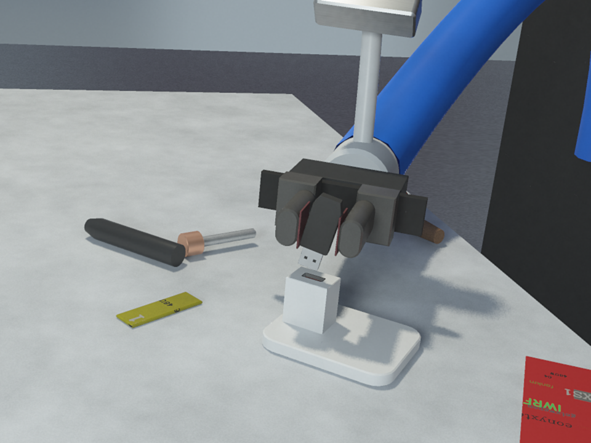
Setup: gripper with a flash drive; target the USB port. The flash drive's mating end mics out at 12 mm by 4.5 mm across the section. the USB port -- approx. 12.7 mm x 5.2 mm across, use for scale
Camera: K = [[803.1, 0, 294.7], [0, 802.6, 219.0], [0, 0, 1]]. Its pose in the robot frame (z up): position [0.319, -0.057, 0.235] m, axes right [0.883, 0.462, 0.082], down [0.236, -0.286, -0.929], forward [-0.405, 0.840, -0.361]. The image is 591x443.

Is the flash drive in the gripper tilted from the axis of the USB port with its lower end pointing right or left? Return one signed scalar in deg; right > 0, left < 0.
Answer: -12
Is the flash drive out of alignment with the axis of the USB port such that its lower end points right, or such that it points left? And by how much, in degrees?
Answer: 12° left
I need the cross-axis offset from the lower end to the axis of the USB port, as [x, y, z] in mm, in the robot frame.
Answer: [2.5, 3.7, 0.0]
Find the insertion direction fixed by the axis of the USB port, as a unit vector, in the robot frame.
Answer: [0.00, 0.00, -1.00]
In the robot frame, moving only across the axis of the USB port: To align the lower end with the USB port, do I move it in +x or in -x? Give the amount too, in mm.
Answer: 2.5 mm +x
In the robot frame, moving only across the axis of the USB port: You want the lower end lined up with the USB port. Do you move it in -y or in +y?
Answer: +y
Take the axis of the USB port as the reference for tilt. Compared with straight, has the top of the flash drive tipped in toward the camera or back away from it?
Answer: It has tipped 5 degrees in toward the camera.
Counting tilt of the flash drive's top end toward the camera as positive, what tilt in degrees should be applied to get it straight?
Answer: -5°
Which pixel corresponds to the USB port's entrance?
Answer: (313, 277)
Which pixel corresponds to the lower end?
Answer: (308, 265)
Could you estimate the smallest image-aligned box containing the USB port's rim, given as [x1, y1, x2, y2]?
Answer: [301, 272, 325, 281]
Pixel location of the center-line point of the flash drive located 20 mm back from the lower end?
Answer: (318, 236)
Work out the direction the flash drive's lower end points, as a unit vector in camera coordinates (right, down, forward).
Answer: [-0.28, 0.86, 0.44]
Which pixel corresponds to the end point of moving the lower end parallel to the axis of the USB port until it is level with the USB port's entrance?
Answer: (306, 278)
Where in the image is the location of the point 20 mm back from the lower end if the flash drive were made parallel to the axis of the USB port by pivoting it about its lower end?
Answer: (311, 233)
